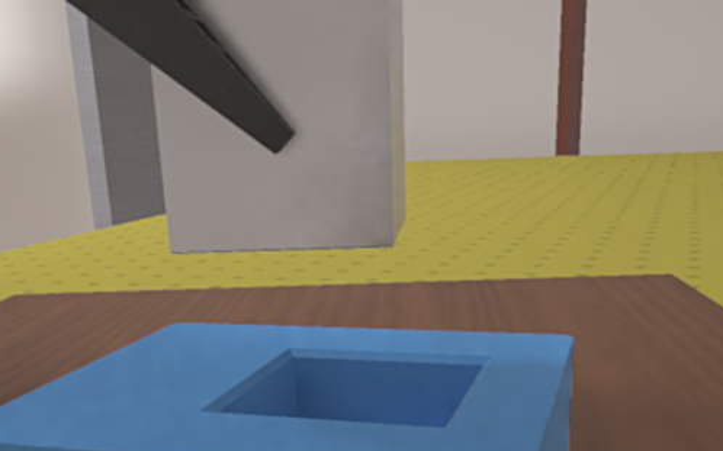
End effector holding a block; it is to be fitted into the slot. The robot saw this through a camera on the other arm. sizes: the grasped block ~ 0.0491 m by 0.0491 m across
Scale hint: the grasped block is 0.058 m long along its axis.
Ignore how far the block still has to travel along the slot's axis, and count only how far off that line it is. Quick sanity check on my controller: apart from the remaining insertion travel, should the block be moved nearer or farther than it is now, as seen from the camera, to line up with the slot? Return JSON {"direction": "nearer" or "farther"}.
{"direction": "nearer"}
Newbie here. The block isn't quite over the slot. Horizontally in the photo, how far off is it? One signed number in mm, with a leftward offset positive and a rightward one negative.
+12.4 mm
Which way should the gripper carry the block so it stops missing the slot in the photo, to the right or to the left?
It should carry it to the right.
